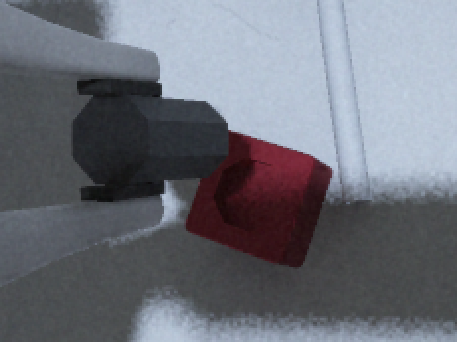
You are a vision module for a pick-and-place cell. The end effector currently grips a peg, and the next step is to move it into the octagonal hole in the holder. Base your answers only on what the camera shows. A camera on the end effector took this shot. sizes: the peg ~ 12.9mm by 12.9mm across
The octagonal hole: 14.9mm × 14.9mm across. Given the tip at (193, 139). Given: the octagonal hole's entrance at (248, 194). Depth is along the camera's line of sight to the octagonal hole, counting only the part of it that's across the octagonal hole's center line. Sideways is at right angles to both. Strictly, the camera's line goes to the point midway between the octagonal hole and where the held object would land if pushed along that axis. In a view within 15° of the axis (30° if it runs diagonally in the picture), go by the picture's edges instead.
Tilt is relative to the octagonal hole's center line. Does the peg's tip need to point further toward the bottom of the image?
Yes
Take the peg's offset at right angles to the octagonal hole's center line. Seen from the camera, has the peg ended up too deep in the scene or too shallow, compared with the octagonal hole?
Too shallow
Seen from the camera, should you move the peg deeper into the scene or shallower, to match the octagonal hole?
Deeper
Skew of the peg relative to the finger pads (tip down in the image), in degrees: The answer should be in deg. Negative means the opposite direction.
1
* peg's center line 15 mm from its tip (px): (150, 139)
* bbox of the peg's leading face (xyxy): [160, 101, 228, 177]
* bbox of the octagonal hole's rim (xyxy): [214, 158, 282, 230]
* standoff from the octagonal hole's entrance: 39.0 mm
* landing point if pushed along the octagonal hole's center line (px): (269, 174)
